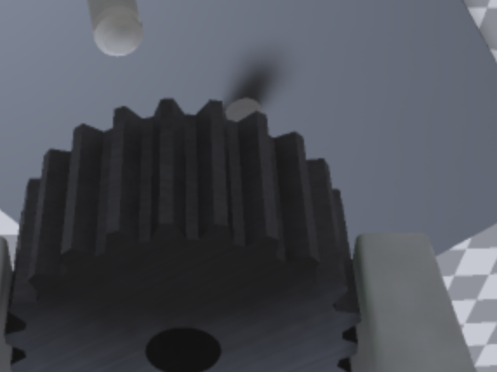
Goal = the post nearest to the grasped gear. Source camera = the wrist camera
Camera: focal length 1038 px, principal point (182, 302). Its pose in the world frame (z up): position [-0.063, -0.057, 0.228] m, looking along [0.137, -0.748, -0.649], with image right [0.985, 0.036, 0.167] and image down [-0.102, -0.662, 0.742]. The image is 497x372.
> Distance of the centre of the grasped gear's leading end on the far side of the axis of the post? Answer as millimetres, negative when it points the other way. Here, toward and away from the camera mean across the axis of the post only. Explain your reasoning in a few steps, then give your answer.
Leading end at (182, 228), post at (120, 40)
Gap along the axis ≈ 45.3 mm
Pushed straight on, it lands at (137, 42)
Its miss has a component of 6.6 px to the far side
Scale that way ≈ 4.98 px/mm
Offset = 6.6 / 4.98 = 1.3 mm
Answer: 1.3
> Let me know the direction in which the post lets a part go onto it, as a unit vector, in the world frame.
[0.00, 0.00, -1.00]
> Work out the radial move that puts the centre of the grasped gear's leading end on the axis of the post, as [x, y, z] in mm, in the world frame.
[-3.0, 0.8, 0.0]
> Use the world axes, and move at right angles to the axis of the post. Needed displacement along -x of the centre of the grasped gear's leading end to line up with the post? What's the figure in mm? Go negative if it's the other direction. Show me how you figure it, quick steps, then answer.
Move right ≈ -2.8 mm, along [0.98, 0.19, 0.00]
Move to the far side ≈ -1.3 mm, along [0.19, -0.98, 0.00]
x: -2.8 × 0.98 + -1.3 × 0.19 = -3.0 mm
Answer: 3.0
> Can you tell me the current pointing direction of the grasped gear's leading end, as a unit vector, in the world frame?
[0.16, -0.01, -0.99]
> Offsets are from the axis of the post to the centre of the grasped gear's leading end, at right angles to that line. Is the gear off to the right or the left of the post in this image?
The right
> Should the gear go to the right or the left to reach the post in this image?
The left
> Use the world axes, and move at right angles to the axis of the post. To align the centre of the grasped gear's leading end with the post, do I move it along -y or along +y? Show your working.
Move right ≈ -2.8 mm, along [0.98, 0.19, 0.00]
Move to the far side ≈ -1.3 mm, along [0.19, -0.98, 0.00]
y: -2.8 × 0.19 + -1.3 × -0.98 = 0.7 mm
Answer: +y
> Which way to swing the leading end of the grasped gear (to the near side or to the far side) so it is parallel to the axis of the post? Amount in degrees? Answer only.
2° to the near side
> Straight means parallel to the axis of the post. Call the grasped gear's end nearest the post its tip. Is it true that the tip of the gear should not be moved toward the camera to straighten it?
No
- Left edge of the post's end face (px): (104, 43)
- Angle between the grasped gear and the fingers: 0°
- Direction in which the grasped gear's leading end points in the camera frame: [-0.01, -0.74, 0.67]
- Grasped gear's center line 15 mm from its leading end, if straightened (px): (201, 307)
